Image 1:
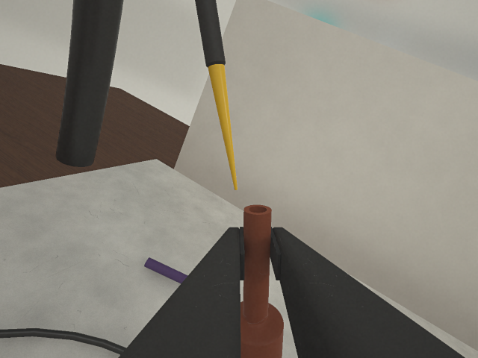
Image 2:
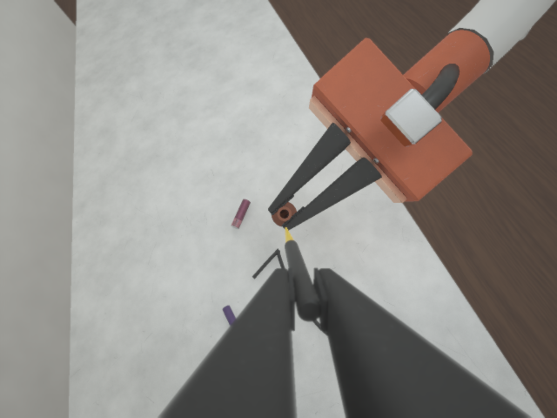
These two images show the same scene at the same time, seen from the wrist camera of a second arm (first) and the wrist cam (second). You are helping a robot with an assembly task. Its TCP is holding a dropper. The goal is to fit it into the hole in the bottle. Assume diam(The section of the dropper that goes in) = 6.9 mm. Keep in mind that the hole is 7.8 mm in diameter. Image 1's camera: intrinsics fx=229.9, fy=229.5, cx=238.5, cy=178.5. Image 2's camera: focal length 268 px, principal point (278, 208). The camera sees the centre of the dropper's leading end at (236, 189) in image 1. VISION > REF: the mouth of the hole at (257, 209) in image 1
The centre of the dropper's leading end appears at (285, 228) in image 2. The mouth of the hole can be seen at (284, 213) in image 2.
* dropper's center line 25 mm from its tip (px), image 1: (227, 133)
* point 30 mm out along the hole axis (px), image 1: (259, 138)
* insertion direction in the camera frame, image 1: [0.00, 0.97, 0.23]
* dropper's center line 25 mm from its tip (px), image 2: (288, 235)
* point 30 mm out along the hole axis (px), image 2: (284, 213)
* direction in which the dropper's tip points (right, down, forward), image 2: [-0.03, -0.14, 0.99]
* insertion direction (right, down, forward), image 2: [0.02, 0.02, 1.00]
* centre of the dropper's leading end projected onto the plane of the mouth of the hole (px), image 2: (285, 227)
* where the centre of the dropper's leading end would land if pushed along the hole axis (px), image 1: (236, 204)

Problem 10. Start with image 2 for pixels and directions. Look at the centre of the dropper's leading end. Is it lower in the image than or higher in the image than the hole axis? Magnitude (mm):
11 mm lower

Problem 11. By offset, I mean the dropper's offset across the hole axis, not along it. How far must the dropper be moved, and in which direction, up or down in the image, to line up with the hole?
11 mm up

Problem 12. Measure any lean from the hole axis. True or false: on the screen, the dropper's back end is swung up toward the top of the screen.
False

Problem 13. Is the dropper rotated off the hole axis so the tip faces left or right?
left

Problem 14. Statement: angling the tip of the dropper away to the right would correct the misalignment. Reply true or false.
true
